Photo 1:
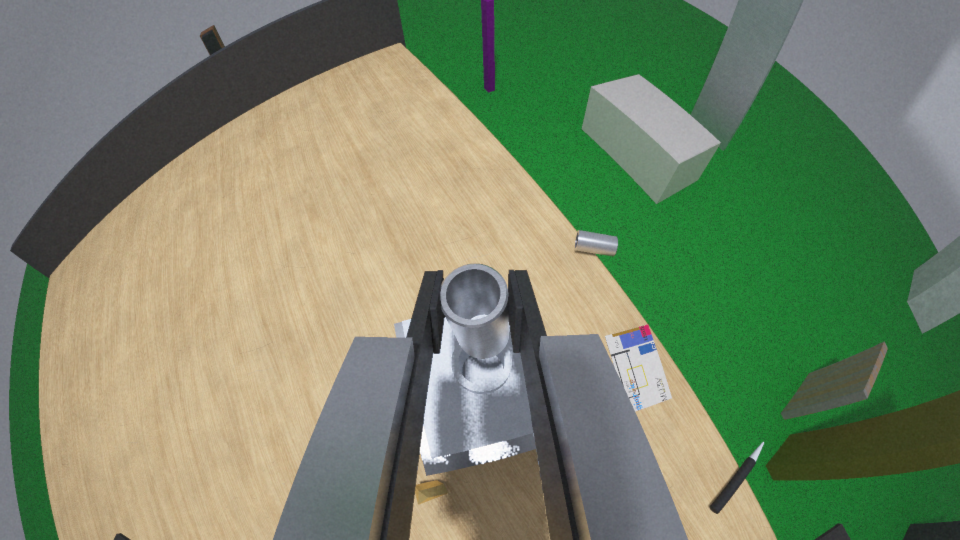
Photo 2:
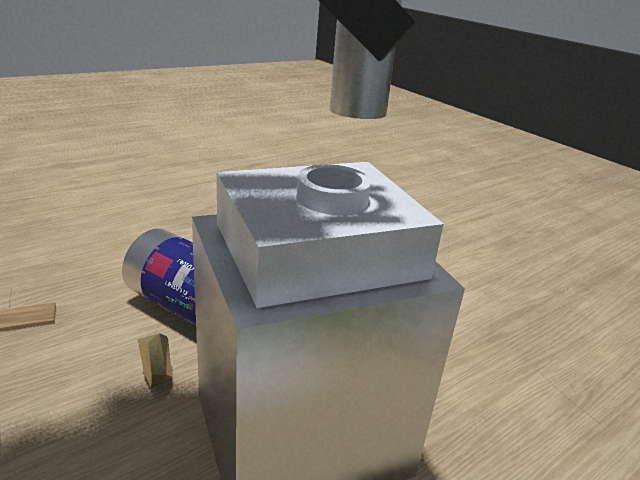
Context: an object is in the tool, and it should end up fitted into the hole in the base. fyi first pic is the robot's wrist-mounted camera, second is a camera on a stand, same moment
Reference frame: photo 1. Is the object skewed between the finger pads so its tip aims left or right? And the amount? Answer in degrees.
Right, 5°
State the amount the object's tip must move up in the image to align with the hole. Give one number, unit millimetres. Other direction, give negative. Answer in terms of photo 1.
-6.6
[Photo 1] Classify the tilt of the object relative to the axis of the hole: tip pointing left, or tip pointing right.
Right
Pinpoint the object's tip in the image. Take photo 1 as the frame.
[483, 333]
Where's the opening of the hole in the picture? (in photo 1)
[481, 361]
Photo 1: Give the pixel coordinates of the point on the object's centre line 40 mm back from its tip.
[474, 300]
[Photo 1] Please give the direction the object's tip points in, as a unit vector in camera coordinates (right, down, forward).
[0.08, 0.44, 0.89]
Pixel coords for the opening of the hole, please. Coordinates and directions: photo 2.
[334, 178]
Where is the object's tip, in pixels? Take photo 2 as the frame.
[357, 111]
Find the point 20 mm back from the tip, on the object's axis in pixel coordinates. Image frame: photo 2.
[363, 61]
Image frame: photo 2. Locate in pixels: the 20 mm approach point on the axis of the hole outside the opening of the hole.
[339, 134]
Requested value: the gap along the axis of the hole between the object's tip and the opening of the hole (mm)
30.3 mm
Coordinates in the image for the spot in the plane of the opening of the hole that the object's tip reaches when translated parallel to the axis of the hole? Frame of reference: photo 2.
[349, 180]
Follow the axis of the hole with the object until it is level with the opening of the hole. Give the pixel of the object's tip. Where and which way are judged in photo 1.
[484, 349]
